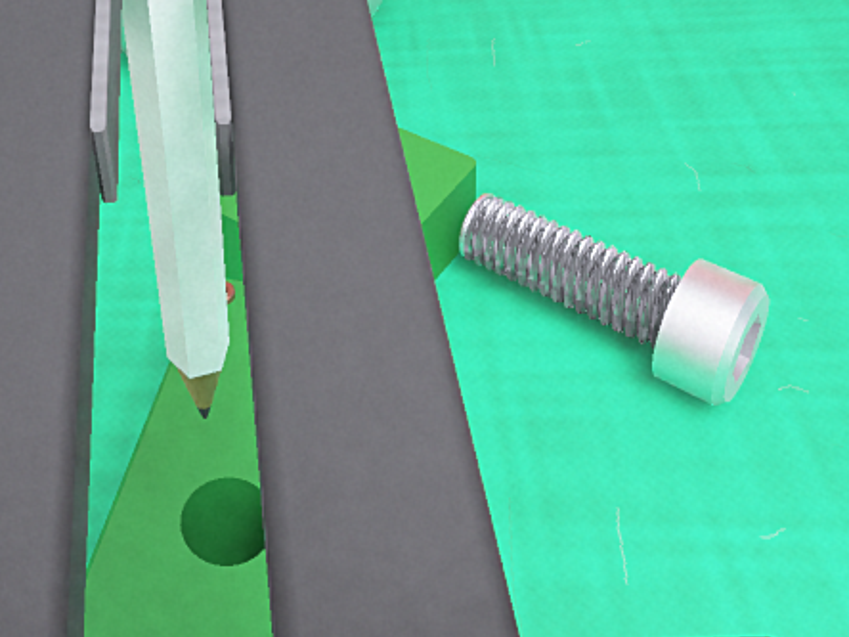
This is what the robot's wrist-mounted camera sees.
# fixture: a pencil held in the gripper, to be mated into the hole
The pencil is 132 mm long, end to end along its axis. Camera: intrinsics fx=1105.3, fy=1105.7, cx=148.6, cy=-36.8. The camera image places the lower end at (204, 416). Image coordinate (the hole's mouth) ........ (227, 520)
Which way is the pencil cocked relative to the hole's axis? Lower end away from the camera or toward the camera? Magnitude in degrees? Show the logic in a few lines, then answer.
If it were straight, the pencil would be seen about 38° from end-on
It's seen about 29° from end-on
Its top leans 38 - 29 = 9° toward the camera, so its lower end points away from the camera
Answer: Away, 9°
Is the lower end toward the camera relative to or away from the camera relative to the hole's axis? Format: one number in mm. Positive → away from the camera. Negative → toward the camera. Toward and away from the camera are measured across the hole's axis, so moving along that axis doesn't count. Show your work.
Lower end at (204, 416), hole at (227, 520)
Gap along the axis ≈ 24.6 mm
Pushed straight in, it lands at (221, 518)
Its miss has a component of 2.5 px away from the camera
Scale that way ≈ 5.88 px/mm
Offset = 2.5 / 5.88 = 0.4 mm
Answer: 0.4
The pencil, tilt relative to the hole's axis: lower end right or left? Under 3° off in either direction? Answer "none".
none
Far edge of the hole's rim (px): (220, 478)
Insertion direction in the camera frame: [0.13, 0.86, 0.49]
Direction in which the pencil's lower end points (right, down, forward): [0.08, 0.77, 0.63]
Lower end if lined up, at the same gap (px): (211, 417)
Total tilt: 10°
